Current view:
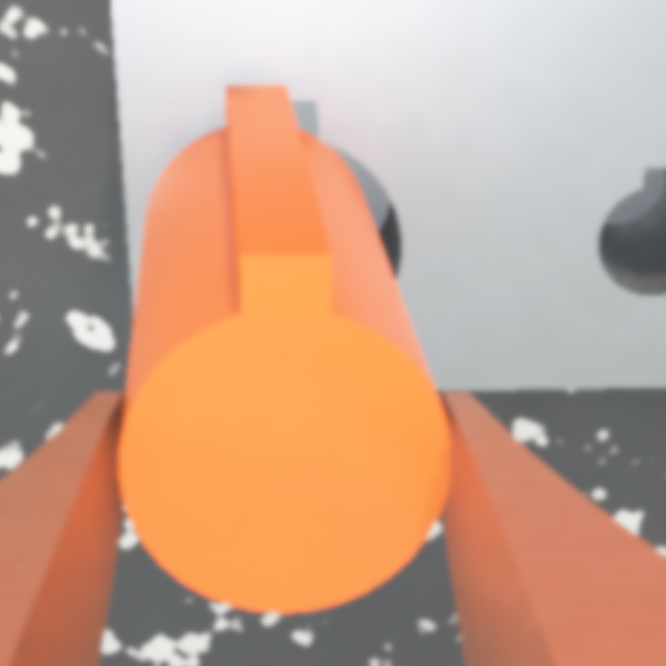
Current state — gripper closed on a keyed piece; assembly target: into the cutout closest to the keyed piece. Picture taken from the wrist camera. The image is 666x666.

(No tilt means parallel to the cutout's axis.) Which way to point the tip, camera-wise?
Toward the camera.
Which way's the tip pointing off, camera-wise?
Away from the camera.
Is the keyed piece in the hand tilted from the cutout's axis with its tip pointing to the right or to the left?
Left
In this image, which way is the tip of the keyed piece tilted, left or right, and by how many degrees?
Left, 4 degrees
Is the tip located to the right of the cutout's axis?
No
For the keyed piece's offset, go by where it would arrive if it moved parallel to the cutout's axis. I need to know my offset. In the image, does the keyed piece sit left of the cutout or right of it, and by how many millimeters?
Left of it, 5.3 mm
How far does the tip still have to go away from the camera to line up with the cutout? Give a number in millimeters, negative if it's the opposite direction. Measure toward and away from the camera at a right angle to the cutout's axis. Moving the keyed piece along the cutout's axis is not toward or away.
3.6
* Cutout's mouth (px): [287, 249]
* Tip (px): [256, 232]
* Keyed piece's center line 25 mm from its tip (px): [262, 279]
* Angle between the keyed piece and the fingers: 3°
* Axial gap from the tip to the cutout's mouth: 3.9 mm
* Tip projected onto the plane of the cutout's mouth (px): [257, 225]
